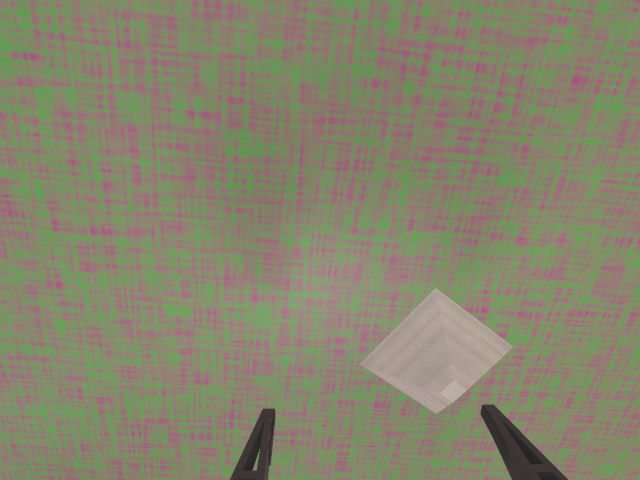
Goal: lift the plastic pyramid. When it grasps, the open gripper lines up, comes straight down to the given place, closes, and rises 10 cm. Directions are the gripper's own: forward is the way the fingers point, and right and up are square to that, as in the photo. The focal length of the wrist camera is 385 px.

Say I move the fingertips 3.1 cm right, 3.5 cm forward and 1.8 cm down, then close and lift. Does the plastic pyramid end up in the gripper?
No.

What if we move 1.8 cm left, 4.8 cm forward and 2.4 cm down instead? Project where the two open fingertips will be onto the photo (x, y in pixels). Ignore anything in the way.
(248, 372) and (396, 370)
